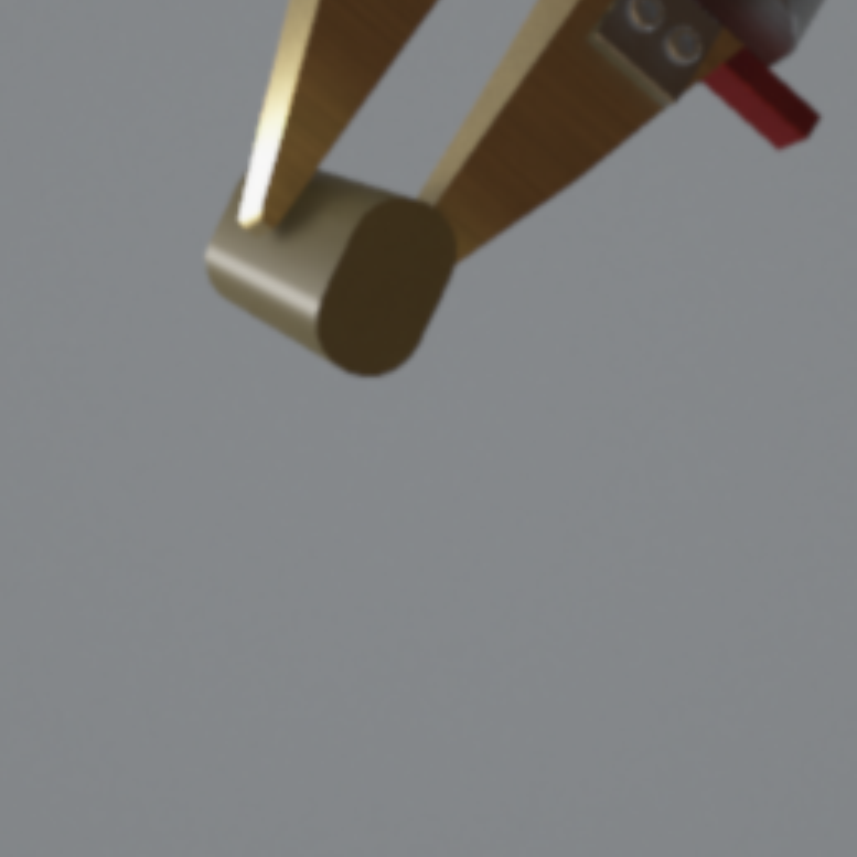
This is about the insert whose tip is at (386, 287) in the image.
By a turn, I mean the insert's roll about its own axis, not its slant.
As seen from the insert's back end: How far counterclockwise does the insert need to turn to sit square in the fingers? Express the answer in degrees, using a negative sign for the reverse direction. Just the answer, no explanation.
13

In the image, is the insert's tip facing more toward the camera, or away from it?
Toward
